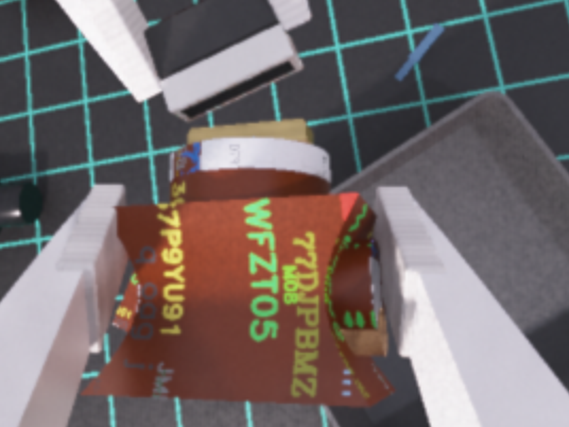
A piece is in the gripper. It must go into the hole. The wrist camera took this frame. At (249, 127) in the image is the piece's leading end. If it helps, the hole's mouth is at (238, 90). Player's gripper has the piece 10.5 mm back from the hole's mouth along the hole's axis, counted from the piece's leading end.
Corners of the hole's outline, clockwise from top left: (179, 111), (288, 59), (296, 69), (191, 118)
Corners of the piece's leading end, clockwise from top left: (191, 128), (302, 118), (309, 126), (201, 136)
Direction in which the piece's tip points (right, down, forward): [0.01, -0.94, 0.35]
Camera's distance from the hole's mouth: 15.9 cm
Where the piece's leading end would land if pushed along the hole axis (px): (234, 88)
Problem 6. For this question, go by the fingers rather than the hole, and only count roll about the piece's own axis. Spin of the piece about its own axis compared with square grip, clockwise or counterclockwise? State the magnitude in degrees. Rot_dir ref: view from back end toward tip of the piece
18° counterclockwise
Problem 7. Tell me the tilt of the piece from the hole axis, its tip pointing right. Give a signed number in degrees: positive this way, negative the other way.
20
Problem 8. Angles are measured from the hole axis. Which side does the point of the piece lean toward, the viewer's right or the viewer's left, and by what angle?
The viewer's right, 20°
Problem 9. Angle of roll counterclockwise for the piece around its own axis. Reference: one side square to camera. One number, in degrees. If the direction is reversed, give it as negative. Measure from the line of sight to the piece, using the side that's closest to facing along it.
18
